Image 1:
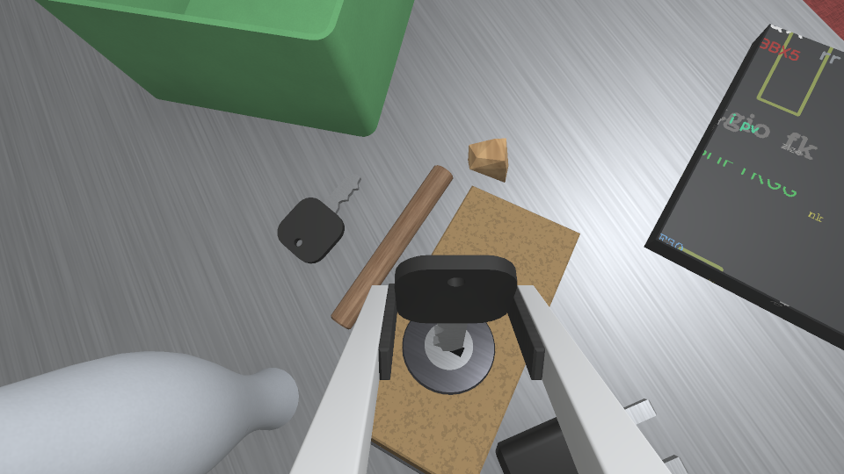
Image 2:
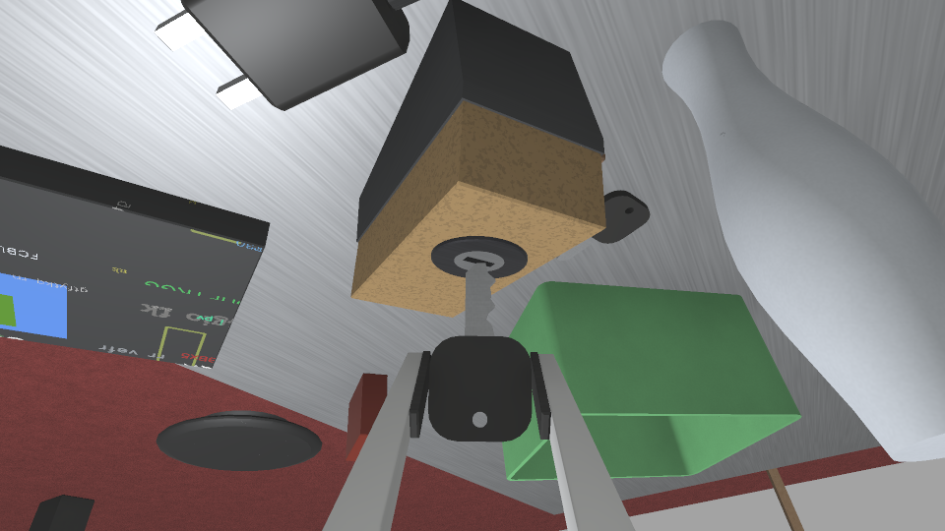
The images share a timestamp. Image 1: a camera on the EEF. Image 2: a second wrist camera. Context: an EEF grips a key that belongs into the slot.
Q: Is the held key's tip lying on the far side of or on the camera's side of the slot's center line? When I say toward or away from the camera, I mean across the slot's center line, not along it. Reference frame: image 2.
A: Camera's side
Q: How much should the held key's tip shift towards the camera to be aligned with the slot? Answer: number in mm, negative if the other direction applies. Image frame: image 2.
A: -1
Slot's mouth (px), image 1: (448, 345)
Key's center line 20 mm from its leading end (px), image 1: (450, 318)
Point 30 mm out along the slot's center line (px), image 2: (475, 364)
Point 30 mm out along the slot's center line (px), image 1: (458, 311)
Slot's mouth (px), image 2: (479, 261)
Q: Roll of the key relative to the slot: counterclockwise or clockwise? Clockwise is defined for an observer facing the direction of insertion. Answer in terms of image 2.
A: Counterclockwise
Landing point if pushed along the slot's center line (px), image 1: (446, 348)
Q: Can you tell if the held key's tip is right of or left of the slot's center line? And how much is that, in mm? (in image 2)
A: 1 mm right
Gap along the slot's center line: 1 mm
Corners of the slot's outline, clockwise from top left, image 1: (437, 333), (464, 348), (460, 357), (432, 342)
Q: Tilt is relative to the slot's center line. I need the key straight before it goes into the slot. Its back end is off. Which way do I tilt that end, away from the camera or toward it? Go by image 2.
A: Toward the camera.
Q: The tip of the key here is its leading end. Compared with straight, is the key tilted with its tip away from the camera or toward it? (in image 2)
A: It's tilted with its tip toward the camera.
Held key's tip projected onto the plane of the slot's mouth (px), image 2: (481, 260)
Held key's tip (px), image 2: (481, 264)
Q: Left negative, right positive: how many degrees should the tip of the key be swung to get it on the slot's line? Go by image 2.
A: 2°
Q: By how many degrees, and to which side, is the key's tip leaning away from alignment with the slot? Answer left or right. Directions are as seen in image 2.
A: 2 degrees, left
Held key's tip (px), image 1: (447, 347)
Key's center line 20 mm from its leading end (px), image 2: (480, 333)
